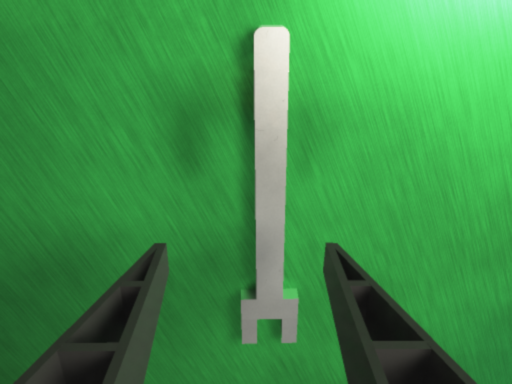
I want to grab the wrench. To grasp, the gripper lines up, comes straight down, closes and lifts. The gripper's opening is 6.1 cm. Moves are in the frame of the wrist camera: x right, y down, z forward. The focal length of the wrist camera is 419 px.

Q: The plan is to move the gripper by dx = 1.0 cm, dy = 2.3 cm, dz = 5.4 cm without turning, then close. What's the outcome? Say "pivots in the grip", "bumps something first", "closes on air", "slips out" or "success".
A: success
